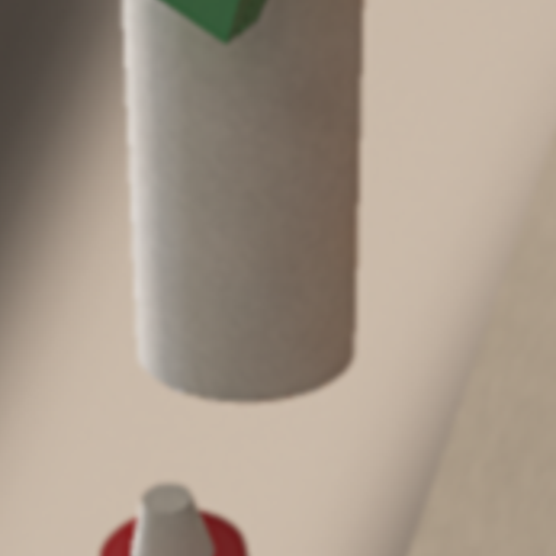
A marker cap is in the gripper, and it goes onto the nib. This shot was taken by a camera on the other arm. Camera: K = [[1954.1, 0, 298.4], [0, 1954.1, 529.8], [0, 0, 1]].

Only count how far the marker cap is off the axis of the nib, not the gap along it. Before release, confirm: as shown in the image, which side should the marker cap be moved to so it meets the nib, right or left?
Left

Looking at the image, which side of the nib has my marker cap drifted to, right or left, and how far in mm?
Right, 7 mm

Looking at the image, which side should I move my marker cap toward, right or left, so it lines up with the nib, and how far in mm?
Left, 7 mm

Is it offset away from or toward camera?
Away

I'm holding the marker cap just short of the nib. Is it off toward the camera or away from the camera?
It's off away from the camera.

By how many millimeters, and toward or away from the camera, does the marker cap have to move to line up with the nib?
11 mm toward the camera.

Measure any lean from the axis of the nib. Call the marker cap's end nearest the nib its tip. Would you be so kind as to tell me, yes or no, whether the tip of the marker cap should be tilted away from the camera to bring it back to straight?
Yes

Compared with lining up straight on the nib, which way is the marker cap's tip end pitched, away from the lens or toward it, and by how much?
Toward the lens, 5°

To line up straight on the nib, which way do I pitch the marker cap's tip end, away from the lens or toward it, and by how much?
Away from the lens, 5°

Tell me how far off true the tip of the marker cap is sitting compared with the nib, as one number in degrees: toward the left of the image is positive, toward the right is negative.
4°

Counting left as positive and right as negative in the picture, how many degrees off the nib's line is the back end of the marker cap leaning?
-4°
